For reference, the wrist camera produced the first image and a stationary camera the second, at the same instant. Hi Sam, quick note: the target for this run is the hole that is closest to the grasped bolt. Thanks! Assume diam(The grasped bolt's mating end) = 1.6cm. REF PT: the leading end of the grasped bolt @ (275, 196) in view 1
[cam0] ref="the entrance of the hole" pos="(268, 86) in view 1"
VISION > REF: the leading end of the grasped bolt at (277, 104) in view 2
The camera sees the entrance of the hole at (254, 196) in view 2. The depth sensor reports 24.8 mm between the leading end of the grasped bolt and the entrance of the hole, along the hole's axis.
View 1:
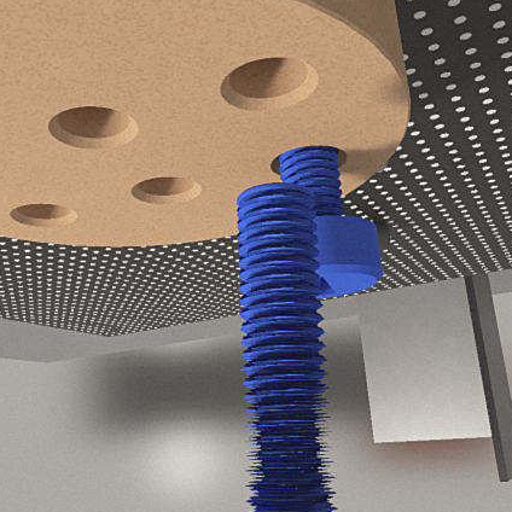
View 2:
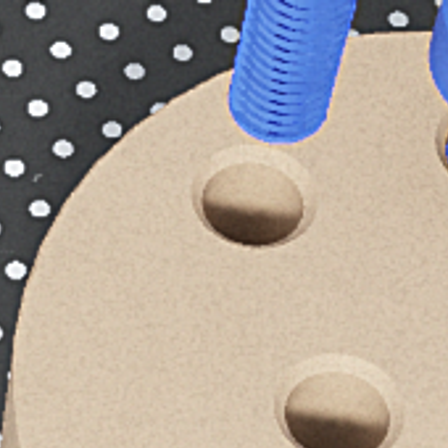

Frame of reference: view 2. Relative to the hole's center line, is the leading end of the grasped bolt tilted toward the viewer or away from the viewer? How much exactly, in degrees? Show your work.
Leading end at (277, 104)
20 mm back along its center line: (296, 24)
If it were straight, that would be at (296, 20)
The difference has a component of 4.0 px toward the viewer
At about 5.28 px/mm, that's 4.0 / 5.28 = 0.8 mm
Its back end leans asin(0.8 / 20) = 2° that way, so its leading end points away from the viewer
Answer: 2 degrees away
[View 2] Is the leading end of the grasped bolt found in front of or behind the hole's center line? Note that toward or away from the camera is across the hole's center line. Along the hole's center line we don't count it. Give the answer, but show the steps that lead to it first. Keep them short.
View 2: leading end at (277, 104), hole at (254, 196)
View 1: leading end at (275, 196), hole at (268, 86)
Let g be the gap along the axis, d the offset away from view 2's camera, and s the offset to the right in view 2
s ≈ 0.2 mm
In view 2 it looks 14.3 mm out along the axis: 0.61 g + 0.8 d = 14.3
In view 1 it looks 21.2 mm out along the axis: 0.86 g + 0.15 d + 0.49 s = 21.2
Solving: g = 24.7 mm, d = -1.0 mm
Answer: in front
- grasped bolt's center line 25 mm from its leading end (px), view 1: (281, 320)
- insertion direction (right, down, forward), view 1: [-0.06, -0.96, 0.27]
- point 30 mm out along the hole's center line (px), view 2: (281, 78)
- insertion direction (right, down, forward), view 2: [-0.02, 0.45, 0.89]
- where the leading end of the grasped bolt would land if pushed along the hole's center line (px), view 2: (254, 200)
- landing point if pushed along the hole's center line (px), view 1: (264, 86)
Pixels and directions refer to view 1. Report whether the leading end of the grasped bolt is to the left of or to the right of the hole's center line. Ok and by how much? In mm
0.9 mm left
